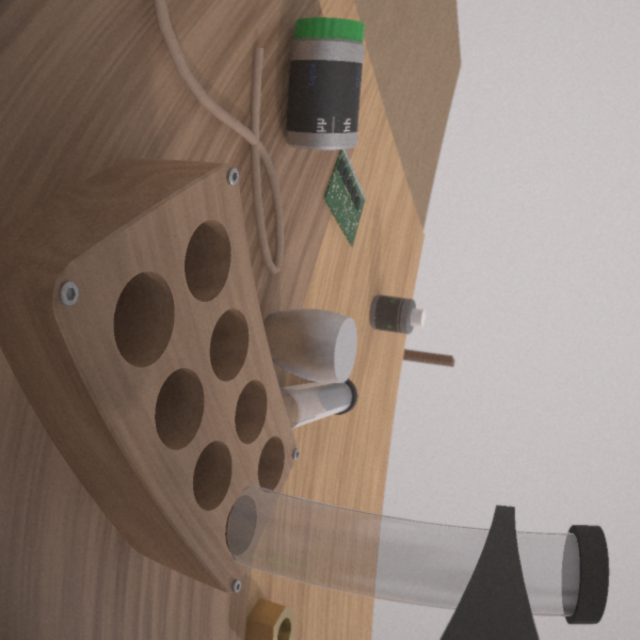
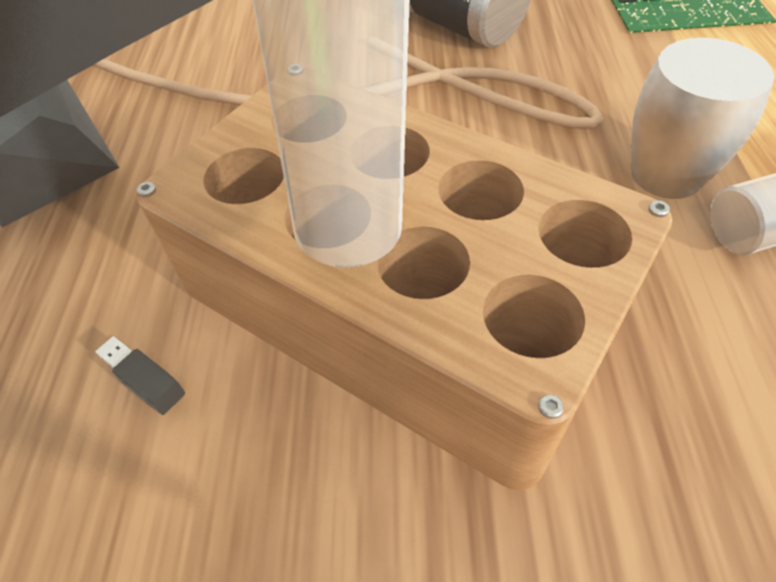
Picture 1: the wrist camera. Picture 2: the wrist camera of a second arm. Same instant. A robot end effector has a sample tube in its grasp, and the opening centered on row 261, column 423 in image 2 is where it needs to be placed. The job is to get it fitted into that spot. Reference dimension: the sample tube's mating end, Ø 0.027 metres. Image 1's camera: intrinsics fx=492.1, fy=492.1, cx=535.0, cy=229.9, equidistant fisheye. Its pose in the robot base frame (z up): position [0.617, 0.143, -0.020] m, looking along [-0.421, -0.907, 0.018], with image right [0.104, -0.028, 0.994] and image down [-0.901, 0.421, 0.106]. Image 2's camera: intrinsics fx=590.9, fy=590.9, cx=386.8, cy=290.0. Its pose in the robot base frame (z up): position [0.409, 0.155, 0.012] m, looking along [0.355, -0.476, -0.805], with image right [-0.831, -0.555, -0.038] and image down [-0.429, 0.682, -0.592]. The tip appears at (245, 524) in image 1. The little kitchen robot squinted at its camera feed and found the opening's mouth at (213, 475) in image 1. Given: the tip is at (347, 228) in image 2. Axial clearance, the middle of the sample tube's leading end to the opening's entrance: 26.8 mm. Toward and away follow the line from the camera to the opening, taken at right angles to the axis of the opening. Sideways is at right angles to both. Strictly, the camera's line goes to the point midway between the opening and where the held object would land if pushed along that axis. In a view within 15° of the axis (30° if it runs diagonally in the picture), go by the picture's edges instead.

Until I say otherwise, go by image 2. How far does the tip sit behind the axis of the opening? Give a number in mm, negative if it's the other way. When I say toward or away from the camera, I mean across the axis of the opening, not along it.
-10
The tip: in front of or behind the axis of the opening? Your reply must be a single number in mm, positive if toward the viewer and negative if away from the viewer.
10
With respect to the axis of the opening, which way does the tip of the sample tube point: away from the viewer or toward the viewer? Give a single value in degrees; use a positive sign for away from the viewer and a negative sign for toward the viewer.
-1
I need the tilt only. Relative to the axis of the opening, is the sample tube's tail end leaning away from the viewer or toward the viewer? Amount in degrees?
1° away
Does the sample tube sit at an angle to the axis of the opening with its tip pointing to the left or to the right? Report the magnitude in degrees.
2° left
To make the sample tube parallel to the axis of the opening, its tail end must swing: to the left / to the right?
Left
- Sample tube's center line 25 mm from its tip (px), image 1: (317, 543)
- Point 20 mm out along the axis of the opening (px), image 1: (258, 490)
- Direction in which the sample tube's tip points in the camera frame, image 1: [-0.99, -0.11, -0.06]
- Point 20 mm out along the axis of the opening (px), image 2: (424, 214)
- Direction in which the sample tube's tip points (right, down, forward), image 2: [0.00, 0.61, 0.79]
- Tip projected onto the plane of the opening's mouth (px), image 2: (356, 291)
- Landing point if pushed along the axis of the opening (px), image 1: (179, 499)
